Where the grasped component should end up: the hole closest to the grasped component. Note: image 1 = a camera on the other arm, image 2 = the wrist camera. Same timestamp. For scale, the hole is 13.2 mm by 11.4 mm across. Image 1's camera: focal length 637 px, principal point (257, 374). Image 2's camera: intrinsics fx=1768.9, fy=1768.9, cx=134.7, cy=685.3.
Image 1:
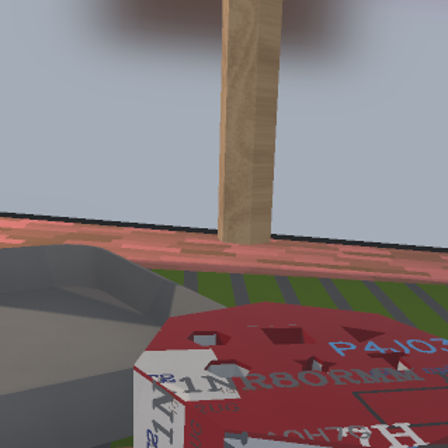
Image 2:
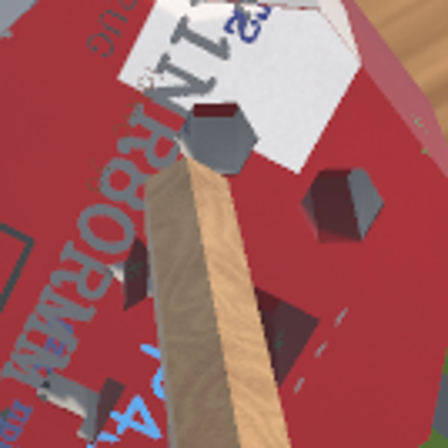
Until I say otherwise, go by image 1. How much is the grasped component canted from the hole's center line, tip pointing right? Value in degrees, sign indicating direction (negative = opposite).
2

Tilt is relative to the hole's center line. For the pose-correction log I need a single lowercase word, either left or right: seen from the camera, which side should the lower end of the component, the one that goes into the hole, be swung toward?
left

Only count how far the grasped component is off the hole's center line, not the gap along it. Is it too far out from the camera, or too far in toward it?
Too far in toward the camera, 5 mm.

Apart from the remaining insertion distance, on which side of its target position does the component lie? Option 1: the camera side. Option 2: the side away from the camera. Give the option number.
1

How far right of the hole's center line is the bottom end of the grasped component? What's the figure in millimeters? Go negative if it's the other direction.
2

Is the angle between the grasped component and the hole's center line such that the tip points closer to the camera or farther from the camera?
Closer

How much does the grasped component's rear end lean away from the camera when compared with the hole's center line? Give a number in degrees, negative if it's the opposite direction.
3
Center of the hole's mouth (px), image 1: (228, 368)
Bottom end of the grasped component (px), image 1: (243, 240)
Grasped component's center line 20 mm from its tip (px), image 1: (246, 149)
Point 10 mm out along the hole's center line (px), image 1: (230, 332)
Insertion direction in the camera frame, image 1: [-0.08, 0.91, 0.40]
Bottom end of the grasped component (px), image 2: (185, 202)
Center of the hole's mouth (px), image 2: (216, 140)
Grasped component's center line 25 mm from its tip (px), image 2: (197, 270)
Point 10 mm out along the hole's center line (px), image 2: (217, 160)
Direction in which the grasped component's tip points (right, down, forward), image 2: [-0.04, -0.57, 0.82]
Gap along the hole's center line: 35 mm
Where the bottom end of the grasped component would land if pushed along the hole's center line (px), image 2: (186, 126)
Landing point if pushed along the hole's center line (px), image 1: (233, 376)

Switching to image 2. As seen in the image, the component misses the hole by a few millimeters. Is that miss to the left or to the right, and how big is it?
To the left, 5 mm

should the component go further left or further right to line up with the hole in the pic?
further right

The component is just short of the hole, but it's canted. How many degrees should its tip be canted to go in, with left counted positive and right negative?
-4°

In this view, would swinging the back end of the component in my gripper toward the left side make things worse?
No
